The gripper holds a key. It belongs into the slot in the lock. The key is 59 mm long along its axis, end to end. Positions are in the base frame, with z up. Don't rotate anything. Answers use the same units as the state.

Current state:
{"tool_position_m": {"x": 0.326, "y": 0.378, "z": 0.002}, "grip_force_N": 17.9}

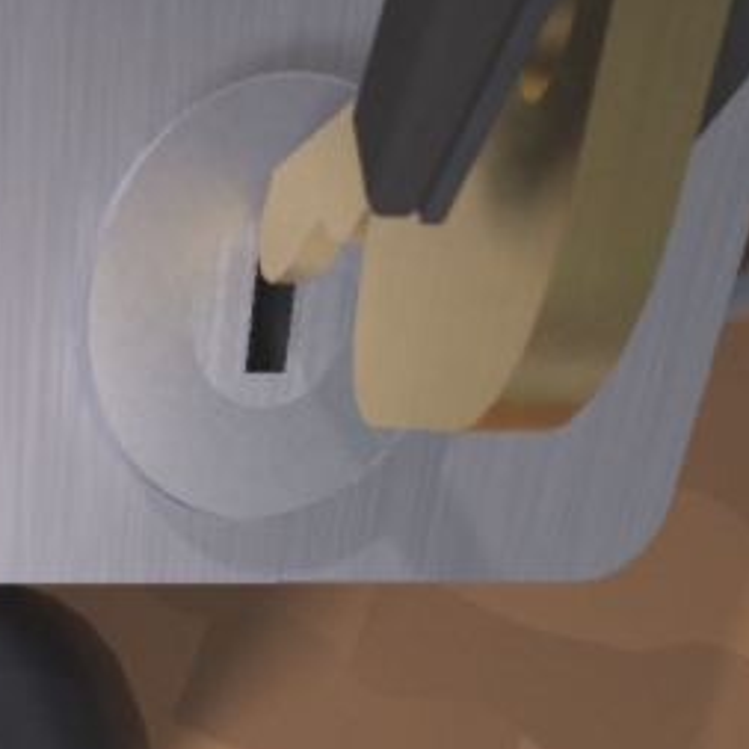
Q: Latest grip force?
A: 17.9 N

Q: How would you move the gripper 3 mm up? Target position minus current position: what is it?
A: {"x": 0.000, "y": 0.000, "z": 0.003}
